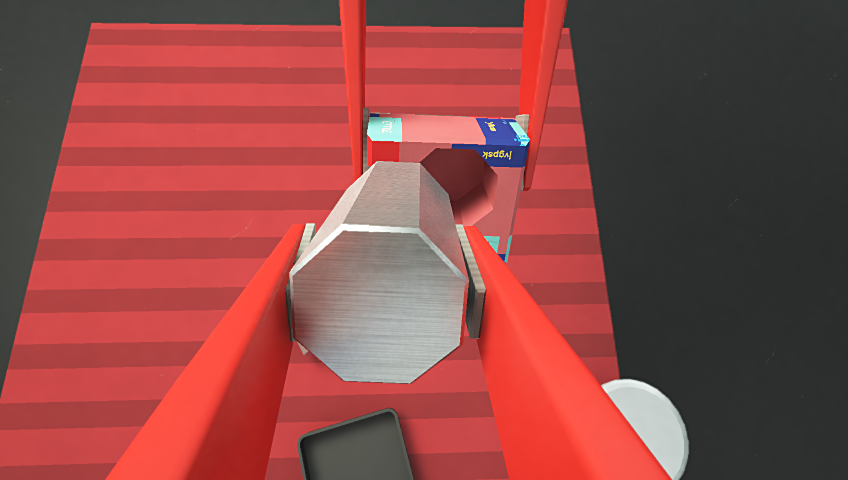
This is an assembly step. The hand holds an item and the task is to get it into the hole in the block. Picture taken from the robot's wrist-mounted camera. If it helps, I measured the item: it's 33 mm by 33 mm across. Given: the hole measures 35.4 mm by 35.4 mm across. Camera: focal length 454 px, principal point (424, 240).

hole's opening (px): (451, 191)
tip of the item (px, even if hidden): (397, 211)
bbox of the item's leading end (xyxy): [349, 163, 445, 255]
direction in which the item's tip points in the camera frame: [-0.01, -0.33, 0.94]

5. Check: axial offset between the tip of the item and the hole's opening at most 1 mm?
no
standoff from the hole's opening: 27.4 mm
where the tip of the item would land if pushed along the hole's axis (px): (396, 177)
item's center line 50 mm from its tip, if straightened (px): (398, 310)

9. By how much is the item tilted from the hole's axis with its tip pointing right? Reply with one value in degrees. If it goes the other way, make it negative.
1

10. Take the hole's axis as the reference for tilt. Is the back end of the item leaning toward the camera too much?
Yes

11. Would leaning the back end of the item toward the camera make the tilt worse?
Yes

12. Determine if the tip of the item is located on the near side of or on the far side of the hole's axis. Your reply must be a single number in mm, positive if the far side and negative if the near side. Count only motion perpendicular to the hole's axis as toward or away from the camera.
-9.3

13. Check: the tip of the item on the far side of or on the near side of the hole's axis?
near side
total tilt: 13°
